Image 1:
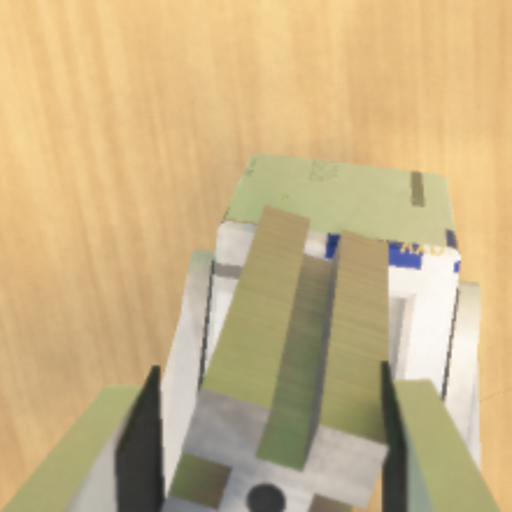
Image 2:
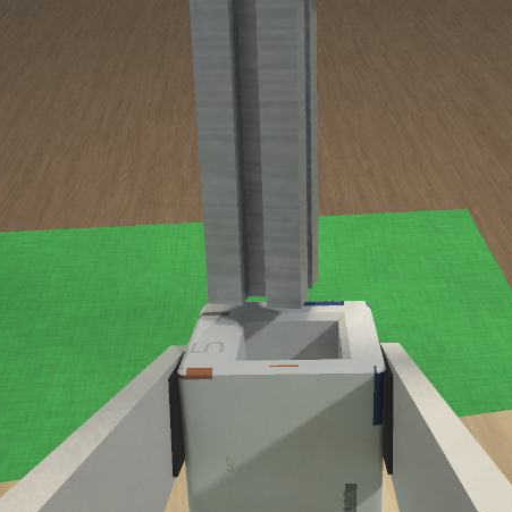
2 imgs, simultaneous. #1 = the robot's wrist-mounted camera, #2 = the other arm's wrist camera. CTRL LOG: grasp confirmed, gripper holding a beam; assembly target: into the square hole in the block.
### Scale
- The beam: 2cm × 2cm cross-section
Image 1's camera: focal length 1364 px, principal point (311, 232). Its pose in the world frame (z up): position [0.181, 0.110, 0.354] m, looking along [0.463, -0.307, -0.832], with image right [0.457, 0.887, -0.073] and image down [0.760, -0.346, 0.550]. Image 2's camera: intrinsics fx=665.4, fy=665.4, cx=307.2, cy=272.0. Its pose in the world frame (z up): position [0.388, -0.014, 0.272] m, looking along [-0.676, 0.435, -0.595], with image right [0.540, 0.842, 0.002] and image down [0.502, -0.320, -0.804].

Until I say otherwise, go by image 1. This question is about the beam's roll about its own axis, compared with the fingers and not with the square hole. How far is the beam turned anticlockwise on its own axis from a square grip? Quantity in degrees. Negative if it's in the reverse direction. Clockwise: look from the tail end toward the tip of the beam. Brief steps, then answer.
Across its tip, its midline runs from (246, 263) to (368, 302)
Square in the fingers, that would run from (243, 282) to (371, 282)
So it's rolled about 19° clockwise
Answer: -19
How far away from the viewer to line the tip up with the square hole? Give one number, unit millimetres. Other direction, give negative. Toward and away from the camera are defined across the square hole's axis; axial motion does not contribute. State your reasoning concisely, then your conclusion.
Image 1: tip at (307, 282), square hole at (333, 353)
Image 2: tip at (266, 289), square hole at (290, 334)
Let g be the gap along the axis, d the offset away from image 1's camera, and s the offset to the right in image 1
s ≈ -5.8 mm
In image 1 it looks -10.5 mm out along the axis: 0.36 g + 0.93 d + 0.03 s = -10.5
In image 2 it looks 10.0 mm out along the axis: 0.91 g - 0.41 d - 0.02 s = 10.0
Solving: g = 5.0 mm, d = -13.0 mm
Answer: 13.0
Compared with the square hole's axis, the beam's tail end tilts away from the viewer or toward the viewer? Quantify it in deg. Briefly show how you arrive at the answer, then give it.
Tip at (307, 282)
50 mm back along its center line: (283, 408)
If it were straight, that would be at (283, 408)
The difference has a component of 0.0 px toward the viewer
At about 7.67 px/mm, that's 0.0 / 7.67 = 0.0 mm
Its tail end leans asin(0.0 / 50) = 0° that way
Answer: 0°
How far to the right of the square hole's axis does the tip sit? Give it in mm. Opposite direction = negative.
-5.8
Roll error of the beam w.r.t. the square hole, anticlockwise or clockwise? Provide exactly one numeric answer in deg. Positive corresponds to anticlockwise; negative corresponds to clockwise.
-11
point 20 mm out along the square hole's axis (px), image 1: (328, 401)
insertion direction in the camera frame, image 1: [0.05, -0.27, 0.96]
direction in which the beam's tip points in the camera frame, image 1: [0.05, -0.27, 0.96]
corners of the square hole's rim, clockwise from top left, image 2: (243, 315), (338, 314), (343, 355), (234, 357)
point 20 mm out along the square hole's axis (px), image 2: (287, 241)
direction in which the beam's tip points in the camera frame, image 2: [0.01, 0.95, 0.32]
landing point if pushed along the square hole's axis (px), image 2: (266, 310)
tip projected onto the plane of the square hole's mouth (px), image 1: (309, 273)
